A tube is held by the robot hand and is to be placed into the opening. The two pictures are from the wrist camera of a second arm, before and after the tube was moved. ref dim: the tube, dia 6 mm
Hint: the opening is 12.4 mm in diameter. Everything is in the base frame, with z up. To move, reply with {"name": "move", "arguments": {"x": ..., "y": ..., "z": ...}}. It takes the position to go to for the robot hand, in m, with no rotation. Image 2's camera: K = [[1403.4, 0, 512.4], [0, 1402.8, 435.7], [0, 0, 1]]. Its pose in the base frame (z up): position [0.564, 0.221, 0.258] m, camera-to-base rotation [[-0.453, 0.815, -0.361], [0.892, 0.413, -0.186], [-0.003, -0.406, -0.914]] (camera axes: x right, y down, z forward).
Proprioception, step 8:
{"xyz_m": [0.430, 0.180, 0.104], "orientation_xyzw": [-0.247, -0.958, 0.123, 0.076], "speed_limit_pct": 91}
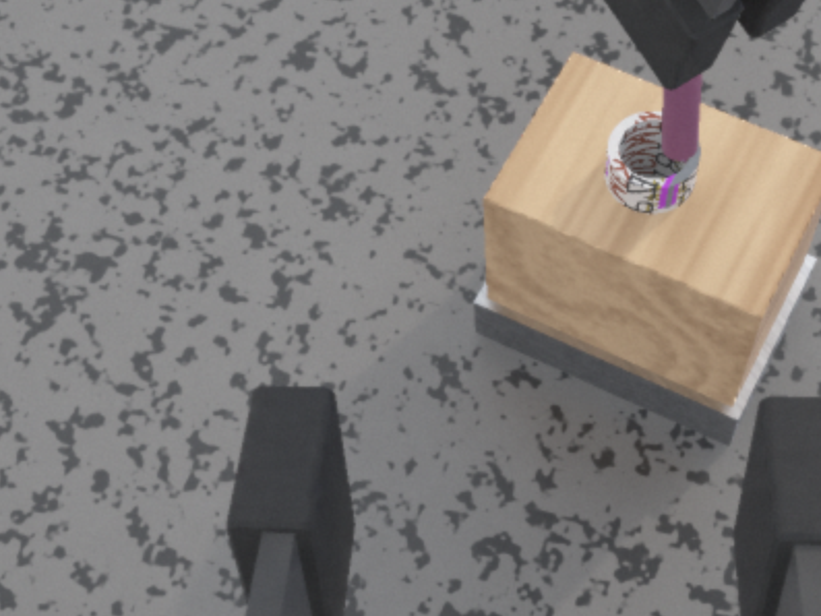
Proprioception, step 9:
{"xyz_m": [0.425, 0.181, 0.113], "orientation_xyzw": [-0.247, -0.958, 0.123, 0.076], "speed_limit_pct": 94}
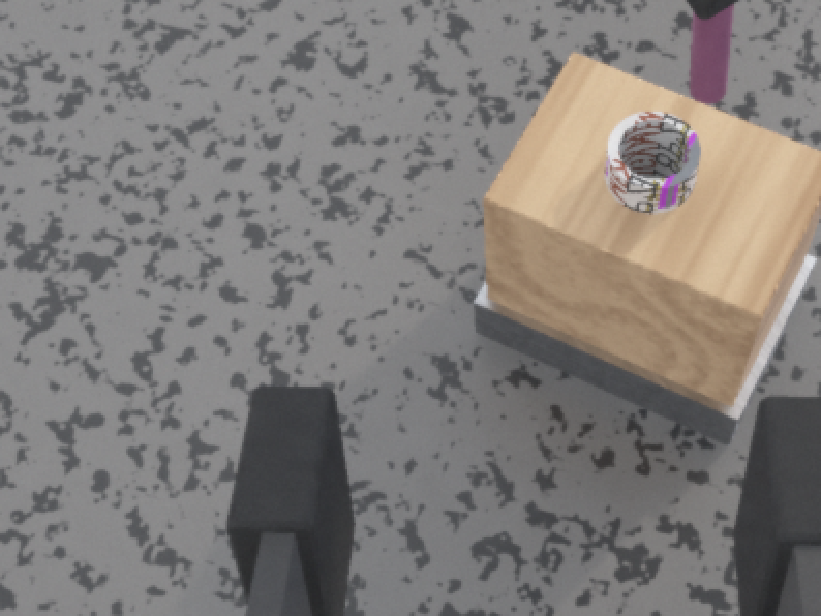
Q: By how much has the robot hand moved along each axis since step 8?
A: [-0.005, 0.001, 0.009]

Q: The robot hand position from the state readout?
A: [0.425, 0.181, 0.113]
